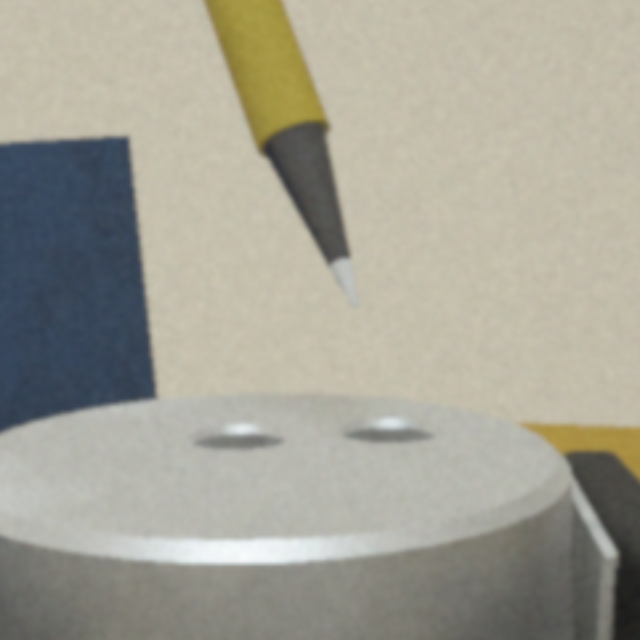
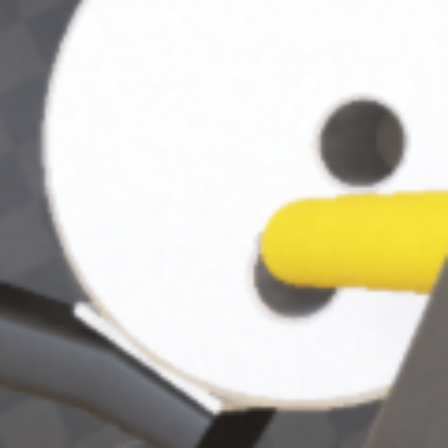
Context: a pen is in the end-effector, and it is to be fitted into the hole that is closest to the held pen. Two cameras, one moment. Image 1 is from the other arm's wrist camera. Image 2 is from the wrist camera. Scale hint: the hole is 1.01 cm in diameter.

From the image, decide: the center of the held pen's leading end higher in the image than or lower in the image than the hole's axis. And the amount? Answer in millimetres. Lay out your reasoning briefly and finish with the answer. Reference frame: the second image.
Leading end at (255, 240), hole at (295, 274)
Gap along the axis ≈ 14.0 mm
Pushed straight in, it lands at (287, 232)
Its miss has a component of 42.1 px up in the image
Scale that way ≈ 8.9 px/mm
Offset = 42.1 / 8.9 = 4.7 mm
Answer: 4.7 mm higher

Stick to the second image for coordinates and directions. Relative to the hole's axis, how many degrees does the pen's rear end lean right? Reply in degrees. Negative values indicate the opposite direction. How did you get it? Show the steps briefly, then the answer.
Leading end at (255, 240)
50 mm back along its center line: (390, 241)
If it were straight, that would be at (101, 281)
The difference has a component of 270.0 px right
At about 11.53 px/mm, that's 270.0 / 11.53 = 23.4 mm
Its rear end leans asin(23.4 / 50) = 28° that way, so its leading end points left
Answer: 28

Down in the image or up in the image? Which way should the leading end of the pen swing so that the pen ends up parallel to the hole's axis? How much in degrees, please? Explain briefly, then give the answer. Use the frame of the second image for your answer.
Leading end at (255, 240)
50 mm back along its center line: (390, 241)
If it were straight, that would be at (101, 281)
The difference has a component of 34.7 px up in the image
At about 11.83 px/mm, that's 34.7 / 11.83 = 2.9 mm
Its rear end leans asin(2.9 / 50) = 3° that way, so its leading end points down in the image
Answer: 3° up

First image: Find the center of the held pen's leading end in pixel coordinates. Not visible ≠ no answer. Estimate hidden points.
(356, 306)

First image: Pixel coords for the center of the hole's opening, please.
(389, 430)

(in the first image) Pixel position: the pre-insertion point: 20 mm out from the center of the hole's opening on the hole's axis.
(385, 247)

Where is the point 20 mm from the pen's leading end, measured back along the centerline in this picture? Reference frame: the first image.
(295, 142)

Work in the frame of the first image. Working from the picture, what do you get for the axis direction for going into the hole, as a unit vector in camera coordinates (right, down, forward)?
[0.03, 1.00, 0.06]

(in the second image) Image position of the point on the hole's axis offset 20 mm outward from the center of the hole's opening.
(249, 290)

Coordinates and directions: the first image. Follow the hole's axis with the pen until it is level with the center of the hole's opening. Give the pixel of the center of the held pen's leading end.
(359, 438)

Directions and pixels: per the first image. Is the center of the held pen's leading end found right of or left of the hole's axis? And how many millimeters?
3.2 mm left

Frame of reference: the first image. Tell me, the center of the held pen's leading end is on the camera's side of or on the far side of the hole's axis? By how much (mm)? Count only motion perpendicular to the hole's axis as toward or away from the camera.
3.7 mm to the camera's side
